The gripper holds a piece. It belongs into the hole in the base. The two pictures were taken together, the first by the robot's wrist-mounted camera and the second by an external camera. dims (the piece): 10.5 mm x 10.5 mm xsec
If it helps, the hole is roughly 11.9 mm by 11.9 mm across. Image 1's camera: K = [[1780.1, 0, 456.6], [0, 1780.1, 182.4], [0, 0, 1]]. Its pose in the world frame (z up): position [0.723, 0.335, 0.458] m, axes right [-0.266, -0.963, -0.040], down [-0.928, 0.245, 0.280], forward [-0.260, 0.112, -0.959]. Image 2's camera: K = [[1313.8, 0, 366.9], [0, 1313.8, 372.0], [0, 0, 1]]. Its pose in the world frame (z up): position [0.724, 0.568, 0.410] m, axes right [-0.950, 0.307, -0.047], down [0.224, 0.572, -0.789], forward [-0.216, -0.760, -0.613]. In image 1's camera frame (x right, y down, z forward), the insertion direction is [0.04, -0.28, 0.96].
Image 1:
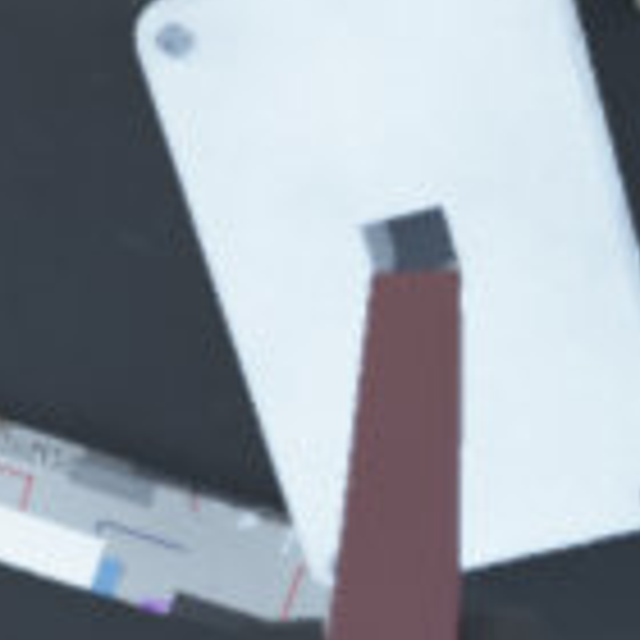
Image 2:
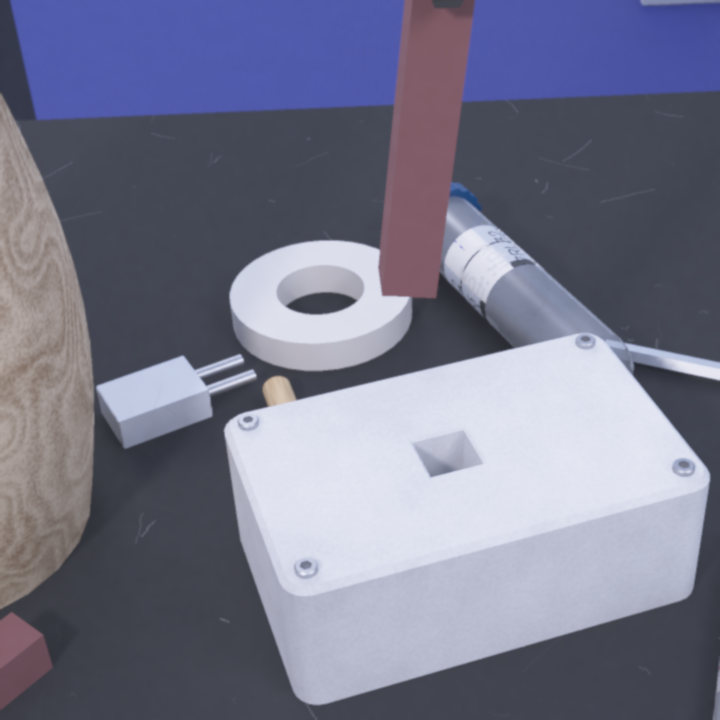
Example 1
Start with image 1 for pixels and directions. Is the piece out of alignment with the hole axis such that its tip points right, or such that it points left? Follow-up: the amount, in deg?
Left, 3°

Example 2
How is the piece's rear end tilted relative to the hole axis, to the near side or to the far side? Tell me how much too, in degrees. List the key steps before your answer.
If it were straight, the piece would be seen about 21° from end-on
It's seen about 28° from end-on
Its rear end leans 28 - 21 = 7° to the far side, so its tip points to the near side
So: Far side, 7°

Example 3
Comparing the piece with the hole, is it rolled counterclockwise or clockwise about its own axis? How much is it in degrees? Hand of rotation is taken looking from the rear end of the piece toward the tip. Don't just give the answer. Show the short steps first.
Across its tip, its midline runs from (371, 312) to (462, 310)
Matched to the hole, that would run from (373, 322) to (461, 301)
So it's rolled about 14° clockwise
So: Clockwise, 14°

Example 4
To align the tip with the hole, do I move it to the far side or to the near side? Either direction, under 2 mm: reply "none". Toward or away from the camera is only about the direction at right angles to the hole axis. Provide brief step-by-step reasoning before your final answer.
Image 1: tip at (417, 311), hole at (413, 256)
Image 2: tip at (406, 282), hole at (447, 451)
Let g be the gap along the axis, d the offset away from image 1's camera, and s the offset to the right in image 1
s ≈ 1.8 mm
In image 1 it looks 6.1 mm out along the axis: 0.33 g + 0.95 d - 0.01 s = 6.1
In image 2 it looks 32.9 mm out along the axis: 0.75 g - 0.07 d + 0.66 s = 32.9
Solving: g = 41.5 mm, d = -8.0 mm
So: Far side
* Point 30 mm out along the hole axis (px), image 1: (397, 334)
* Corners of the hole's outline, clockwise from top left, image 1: (360, 227), (443, 206), (466, 285), (383, 305)
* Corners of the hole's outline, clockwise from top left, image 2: (411, 440), (463, 427), (484, 462), (430, 475)
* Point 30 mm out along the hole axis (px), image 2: (445, 337)
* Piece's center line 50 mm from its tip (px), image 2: (434, 36)
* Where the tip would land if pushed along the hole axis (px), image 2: (412, 443)
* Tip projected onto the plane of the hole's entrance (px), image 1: (435, 206)
